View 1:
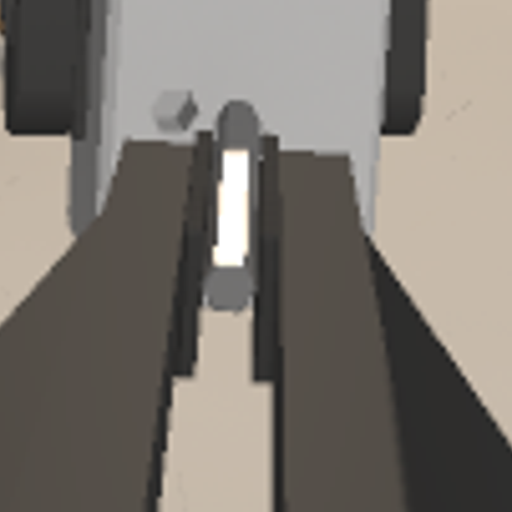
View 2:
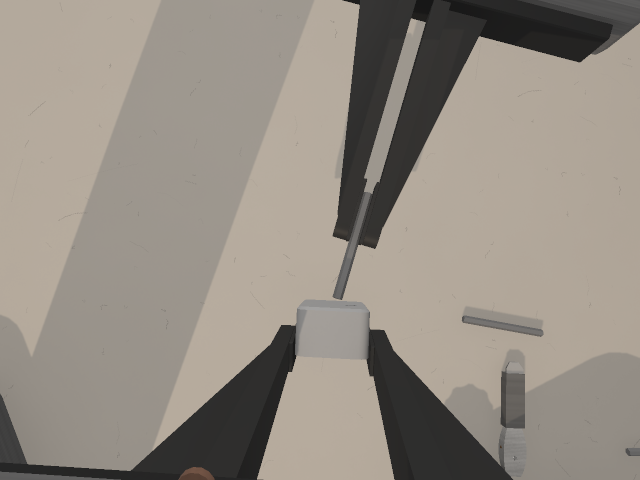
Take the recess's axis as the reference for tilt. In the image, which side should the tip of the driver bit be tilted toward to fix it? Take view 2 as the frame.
Right

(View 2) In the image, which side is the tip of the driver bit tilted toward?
Left

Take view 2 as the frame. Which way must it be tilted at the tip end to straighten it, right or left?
right

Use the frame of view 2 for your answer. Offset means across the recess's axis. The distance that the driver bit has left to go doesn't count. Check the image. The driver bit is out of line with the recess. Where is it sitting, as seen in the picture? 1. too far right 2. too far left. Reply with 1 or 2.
2

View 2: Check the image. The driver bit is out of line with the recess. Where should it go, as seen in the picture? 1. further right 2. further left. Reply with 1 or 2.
1
